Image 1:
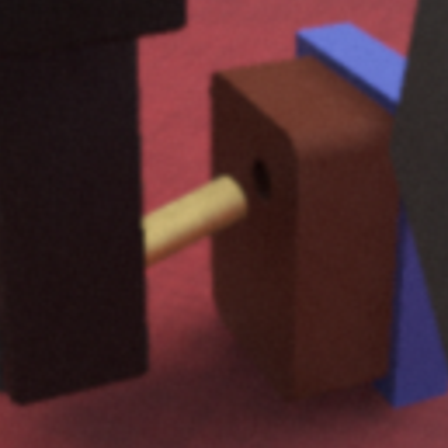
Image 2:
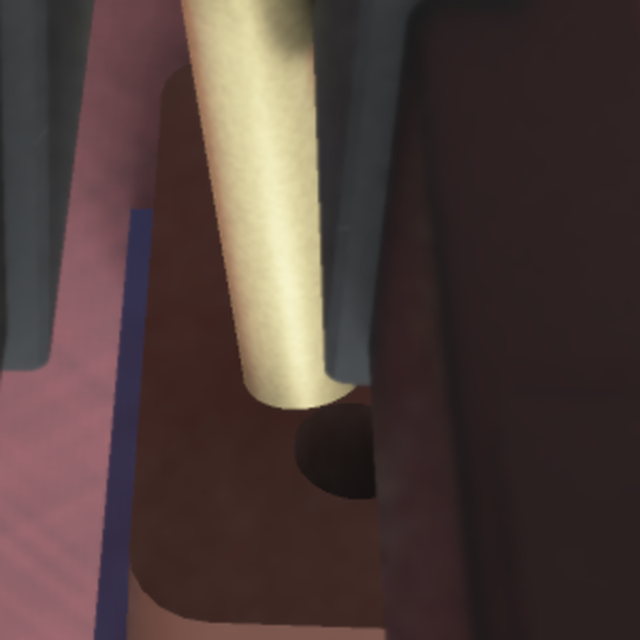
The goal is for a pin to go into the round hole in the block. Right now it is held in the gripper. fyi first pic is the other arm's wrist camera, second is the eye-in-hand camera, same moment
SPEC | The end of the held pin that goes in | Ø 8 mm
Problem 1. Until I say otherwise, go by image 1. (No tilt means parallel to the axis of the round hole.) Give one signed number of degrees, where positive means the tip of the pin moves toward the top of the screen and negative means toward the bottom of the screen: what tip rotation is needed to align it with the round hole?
-15
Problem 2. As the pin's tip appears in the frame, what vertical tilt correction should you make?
Tip tilted down
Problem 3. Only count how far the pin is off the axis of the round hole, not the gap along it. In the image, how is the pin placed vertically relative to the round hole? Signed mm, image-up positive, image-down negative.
-1.9 mm
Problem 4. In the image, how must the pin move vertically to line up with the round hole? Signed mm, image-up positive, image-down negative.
+1.9 mm
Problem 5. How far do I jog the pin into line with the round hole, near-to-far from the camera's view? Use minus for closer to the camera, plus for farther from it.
+3.3 mm
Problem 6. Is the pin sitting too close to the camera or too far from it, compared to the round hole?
Too close
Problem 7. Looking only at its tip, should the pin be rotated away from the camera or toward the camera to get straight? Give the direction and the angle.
Toward the camera, 4°
